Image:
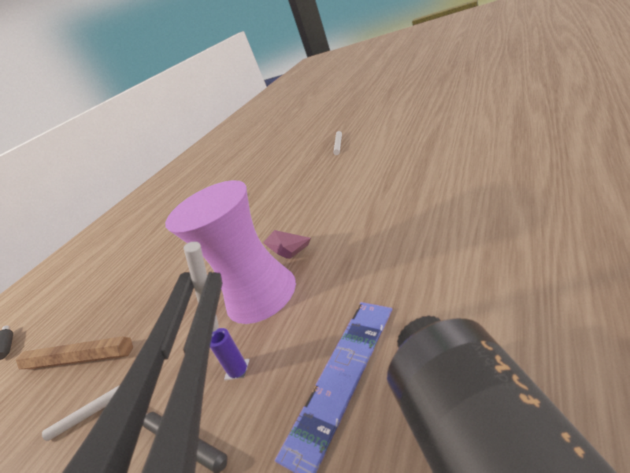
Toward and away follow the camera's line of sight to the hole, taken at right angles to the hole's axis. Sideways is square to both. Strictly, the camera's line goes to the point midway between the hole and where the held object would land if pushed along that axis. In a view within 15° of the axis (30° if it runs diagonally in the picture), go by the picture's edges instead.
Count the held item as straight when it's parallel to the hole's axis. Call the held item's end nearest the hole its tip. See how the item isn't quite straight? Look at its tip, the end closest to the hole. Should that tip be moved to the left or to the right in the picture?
Right
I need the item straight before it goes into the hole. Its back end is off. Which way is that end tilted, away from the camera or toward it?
Toward the camera.
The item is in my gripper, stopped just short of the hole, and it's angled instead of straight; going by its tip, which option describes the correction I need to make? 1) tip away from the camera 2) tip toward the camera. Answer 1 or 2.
2
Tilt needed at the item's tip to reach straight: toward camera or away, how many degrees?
Toward, 8°
